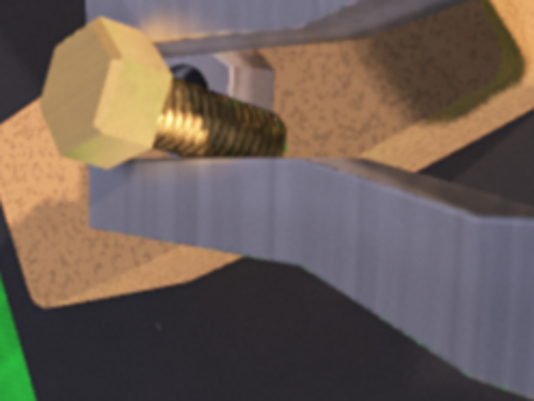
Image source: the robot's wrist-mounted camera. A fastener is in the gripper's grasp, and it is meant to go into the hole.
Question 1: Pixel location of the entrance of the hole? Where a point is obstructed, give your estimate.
(182,98)
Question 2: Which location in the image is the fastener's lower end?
(265,146)
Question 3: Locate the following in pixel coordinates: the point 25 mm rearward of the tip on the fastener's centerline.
(92,90)
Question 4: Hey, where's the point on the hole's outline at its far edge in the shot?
(155,98)
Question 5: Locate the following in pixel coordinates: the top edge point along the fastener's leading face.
(270,112)
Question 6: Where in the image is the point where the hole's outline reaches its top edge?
(182,63)
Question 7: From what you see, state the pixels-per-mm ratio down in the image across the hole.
8.1
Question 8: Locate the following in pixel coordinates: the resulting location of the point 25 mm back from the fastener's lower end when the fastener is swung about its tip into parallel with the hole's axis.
(138,148)
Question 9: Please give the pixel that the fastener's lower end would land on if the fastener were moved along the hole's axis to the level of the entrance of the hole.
(284,145)
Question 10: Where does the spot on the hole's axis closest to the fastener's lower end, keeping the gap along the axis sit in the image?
(160,97)
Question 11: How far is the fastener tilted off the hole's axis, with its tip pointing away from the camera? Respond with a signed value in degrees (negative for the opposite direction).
-17
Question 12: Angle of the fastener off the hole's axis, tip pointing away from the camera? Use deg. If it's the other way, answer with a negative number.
-17
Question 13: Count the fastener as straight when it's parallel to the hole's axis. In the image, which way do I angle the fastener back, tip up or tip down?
Tip up
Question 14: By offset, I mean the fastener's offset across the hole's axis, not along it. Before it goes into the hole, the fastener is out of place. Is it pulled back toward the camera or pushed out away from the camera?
Pulled back
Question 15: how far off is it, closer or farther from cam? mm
closer, 15 mm
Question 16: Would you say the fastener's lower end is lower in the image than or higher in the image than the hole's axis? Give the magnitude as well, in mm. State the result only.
Lower, 5 mm
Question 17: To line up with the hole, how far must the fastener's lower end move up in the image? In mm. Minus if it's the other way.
+5
